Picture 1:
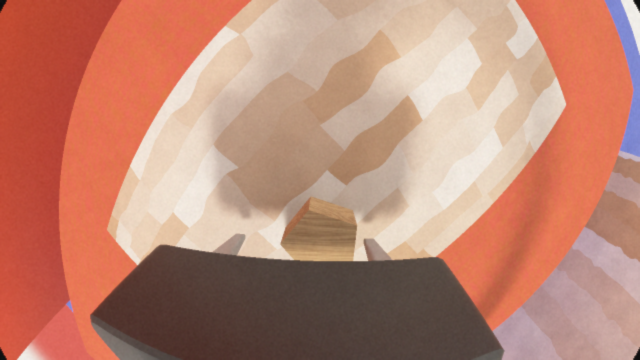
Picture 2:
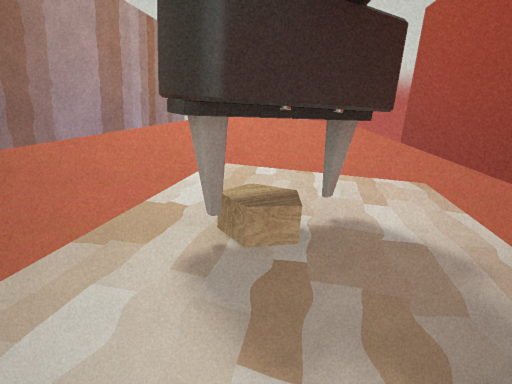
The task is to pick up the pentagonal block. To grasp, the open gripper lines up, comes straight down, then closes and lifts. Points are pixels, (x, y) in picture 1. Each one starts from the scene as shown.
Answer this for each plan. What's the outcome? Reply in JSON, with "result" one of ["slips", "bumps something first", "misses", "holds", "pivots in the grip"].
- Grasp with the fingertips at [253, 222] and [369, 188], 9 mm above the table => {"result": "slips"}
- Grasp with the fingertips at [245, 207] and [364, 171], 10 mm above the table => {"result": "misses"}
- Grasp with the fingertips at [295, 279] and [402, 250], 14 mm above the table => {"result": "misses"}
